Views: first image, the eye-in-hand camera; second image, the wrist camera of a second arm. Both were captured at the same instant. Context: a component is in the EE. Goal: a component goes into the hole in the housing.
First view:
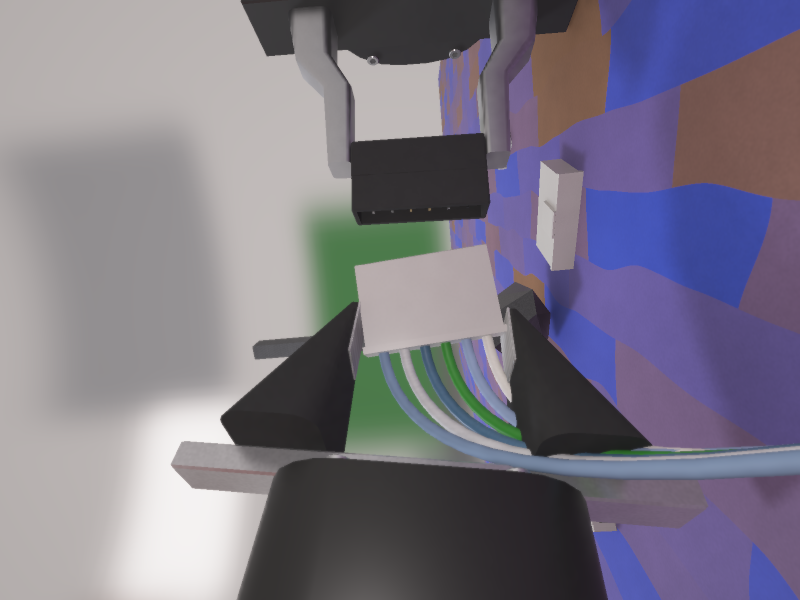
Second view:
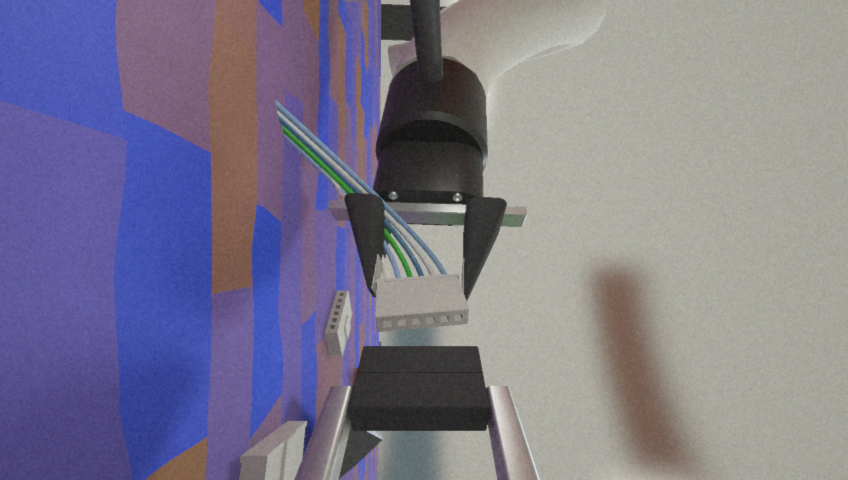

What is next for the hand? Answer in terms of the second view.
Tilt the component's tail end 7° to the right, pivoting on its leading end. Shift the component 1 mm to the left and 3 mm further from the camera. Then slide it straight in.
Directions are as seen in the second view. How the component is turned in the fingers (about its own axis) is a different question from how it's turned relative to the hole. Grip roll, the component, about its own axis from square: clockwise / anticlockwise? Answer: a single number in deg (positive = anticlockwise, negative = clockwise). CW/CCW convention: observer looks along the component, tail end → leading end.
0
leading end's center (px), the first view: [420, 259]
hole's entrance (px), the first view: [420, 214]
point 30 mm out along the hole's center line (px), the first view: [424, 306]
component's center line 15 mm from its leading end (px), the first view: [428, 307]
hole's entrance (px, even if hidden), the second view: [420, 356]
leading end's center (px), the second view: [423, 320]
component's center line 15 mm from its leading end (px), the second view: [419, 298]
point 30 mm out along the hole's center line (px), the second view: [422, 304]
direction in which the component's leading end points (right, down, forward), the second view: [0.12, 0.45, -0.89]
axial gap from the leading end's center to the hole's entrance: 16 mm
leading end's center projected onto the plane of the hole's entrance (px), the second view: [422, 351]
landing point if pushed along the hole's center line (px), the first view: [418, 210]
